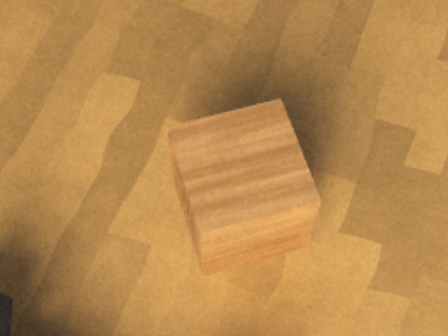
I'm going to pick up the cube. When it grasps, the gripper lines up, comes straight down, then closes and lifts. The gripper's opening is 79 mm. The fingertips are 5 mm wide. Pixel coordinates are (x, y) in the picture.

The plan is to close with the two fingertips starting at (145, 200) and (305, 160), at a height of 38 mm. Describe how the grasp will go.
It's held firmly, and lifts cleanly.
